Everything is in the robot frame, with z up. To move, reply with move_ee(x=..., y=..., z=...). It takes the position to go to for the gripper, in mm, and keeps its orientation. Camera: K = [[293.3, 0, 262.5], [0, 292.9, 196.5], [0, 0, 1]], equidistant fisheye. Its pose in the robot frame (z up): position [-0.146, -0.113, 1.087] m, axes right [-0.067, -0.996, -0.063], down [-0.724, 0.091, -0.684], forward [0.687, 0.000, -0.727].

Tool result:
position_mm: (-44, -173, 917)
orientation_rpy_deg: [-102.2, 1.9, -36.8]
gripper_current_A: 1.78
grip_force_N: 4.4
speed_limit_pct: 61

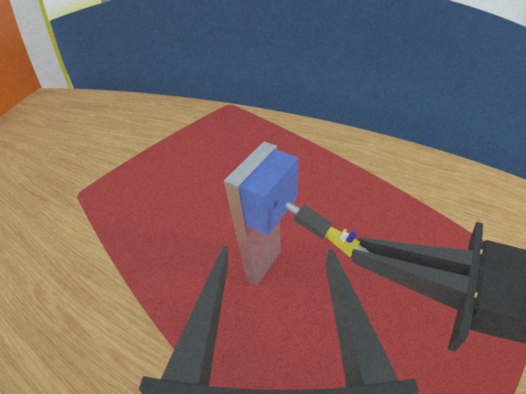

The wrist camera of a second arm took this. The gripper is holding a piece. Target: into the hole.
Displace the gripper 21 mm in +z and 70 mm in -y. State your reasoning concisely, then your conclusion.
Now at (-44, -173, 917)
Move by (0, -70, 21)
x: -44 + 0 = -44
y: -173 - 70 = -243
z: 917 + 21 = 938
Final answer: move_ee(x=-44, y=-243, z=938)
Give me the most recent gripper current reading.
1.78 A
